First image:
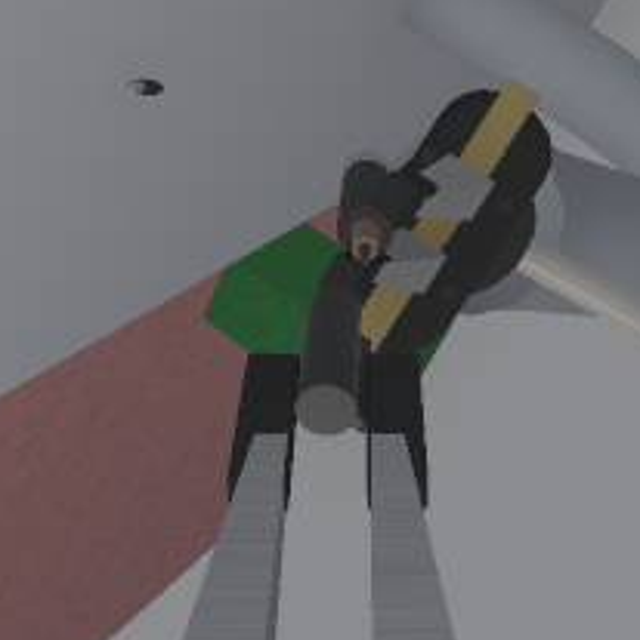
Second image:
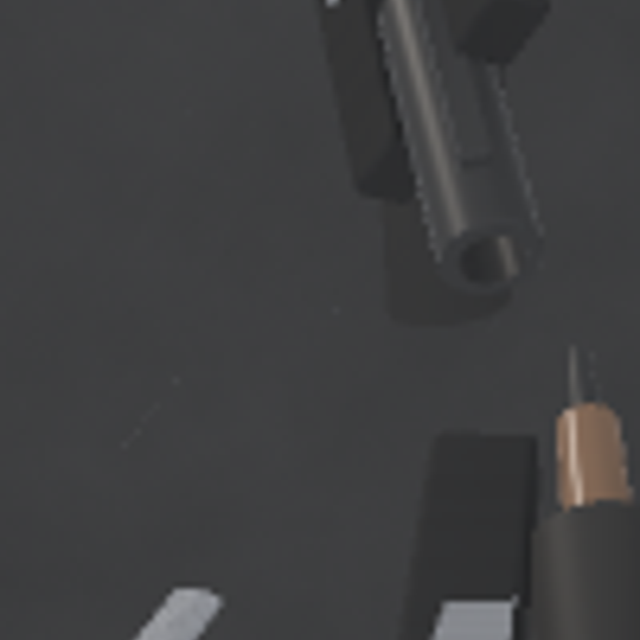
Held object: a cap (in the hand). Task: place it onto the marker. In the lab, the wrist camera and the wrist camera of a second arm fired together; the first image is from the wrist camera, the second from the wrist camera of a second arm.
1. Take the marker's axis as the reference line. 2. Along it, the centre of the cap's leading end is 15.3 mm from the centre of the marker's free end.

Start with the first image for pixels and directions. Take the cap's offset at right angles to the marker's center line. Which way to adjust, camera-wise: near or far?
Near.

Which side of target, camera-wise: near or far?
Far.

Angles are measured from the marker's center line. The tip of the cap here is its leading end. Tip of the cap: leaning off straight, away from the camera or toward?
Toward

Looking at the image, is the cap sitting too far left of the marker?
Yes

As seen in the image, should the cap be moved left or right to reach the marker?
Right
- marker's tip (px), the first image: (364, 262)
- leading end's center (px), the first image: (334, 308)
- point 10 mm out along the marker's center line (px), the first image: (364, 277)
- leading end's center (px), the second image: (492, 259)
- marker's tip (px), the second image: (578, 351)
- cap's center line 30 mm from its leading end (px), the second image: (437, 52)
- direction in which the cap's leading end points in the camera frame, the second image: [0.26, 0.69, -0.67]
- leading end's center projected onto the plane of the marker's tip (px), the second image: (501, 374)
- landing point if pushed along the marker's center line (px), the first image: (337, 284)
